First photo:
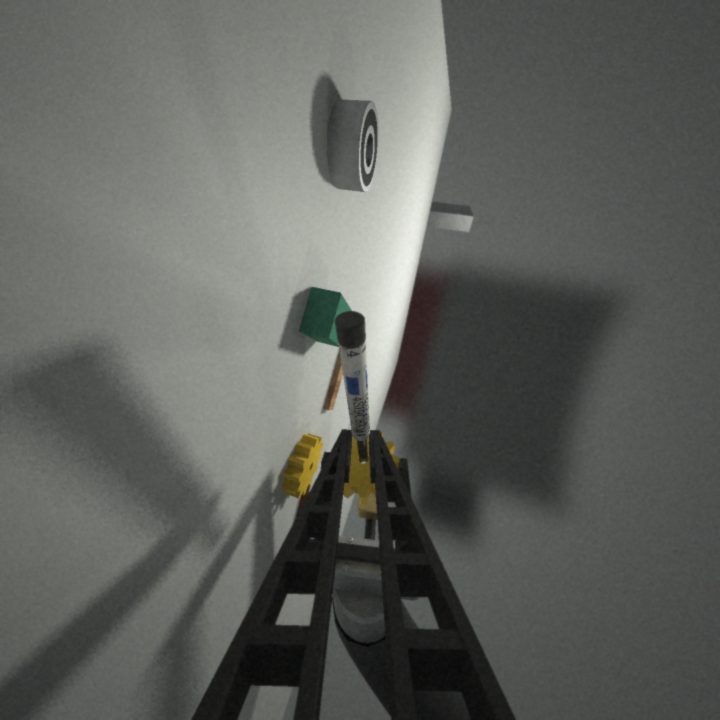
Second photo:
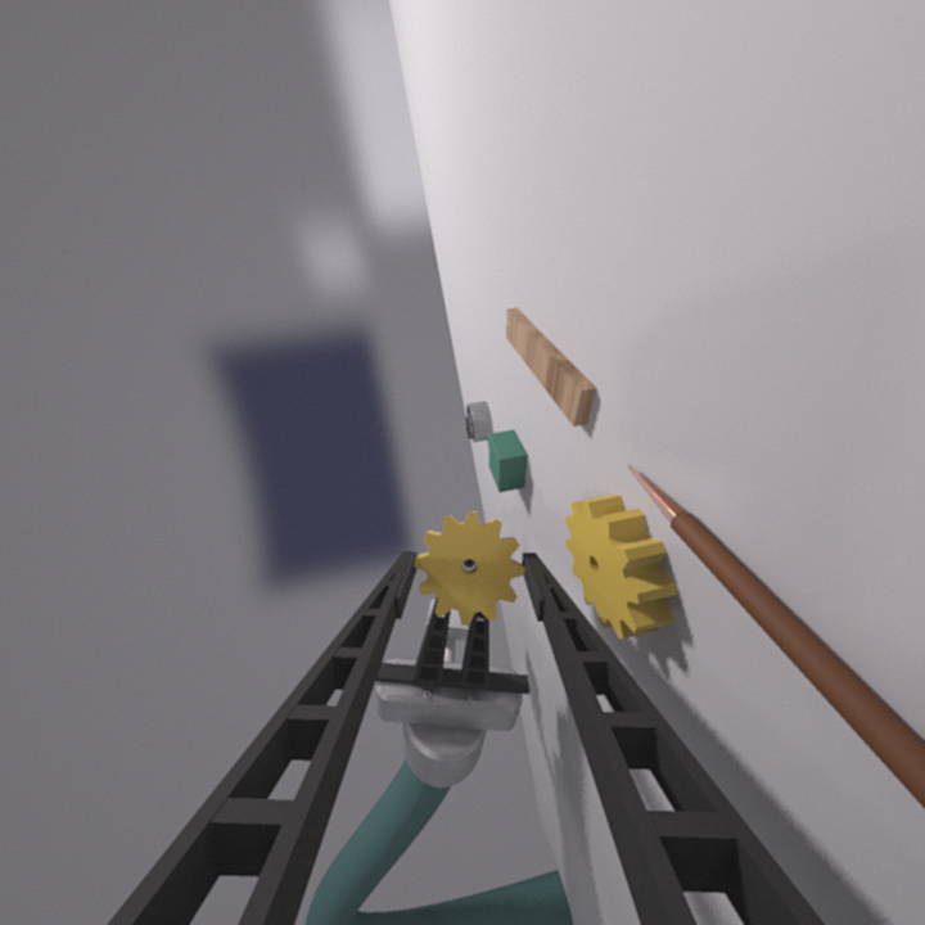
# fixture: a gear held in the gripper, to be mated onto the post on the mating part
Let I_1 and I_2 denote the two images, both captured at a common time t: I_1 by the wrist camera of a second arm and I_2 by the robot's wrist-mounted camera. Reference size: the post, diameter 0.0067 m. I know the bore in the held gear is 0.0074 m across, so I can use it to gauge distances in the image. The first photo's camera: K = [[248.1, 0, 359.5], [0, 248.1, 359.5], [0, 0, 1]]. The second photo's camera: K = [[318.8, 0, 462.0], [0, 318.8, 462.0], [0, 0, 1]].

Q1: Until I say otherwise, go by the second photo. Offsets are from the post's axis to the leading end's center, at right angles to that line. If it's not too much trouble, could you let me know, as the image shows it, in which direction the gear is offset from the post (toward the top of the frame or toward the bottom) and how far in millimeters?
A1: Toward the top of the frame, 1.1 mm
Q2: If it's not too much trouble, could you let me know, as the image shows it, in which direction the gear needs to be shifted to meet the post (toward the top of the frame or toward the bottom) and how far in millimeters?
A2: Toward the bottom of the frame, 1.1 mm
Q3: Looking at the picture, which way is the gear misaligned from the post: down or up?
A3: Up
